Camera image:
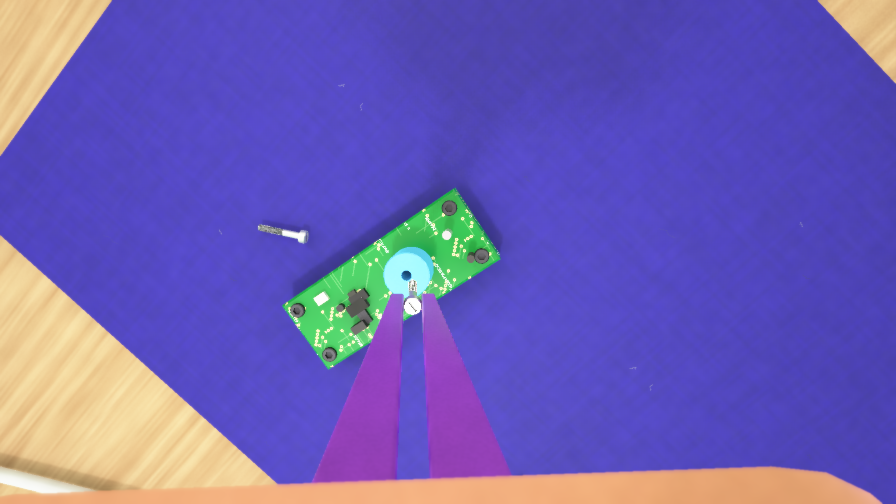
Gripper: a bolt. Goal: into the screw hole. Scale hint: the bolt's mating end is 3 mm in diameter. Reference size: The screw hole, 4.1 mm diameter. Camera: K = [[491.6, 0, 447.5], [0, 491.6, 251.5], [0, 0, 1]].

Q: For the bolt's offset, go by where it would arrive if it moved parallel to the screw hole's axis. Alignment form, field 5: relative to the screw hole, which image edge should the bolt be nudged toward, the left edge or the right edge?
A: Left edge

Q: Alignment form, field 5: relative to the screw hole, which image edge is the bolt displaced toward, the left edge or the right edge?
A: Right edge

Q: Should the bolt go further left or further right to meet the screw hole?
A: left

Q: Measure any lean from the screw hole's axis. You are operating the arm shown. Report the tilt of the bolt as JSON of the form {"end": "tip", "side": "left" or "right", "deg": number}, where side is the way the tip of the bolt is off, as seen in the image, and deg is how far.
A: {"end": "tip", "side": "left", "deg": 8.6}

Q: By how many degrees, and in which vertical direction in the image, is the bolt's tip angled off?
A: 6.5° up

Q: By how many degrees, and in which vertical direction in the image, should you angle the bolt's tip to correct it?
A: 6.5° down

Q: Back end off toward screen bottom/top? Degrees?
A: Toward screen bottom, 6.5°
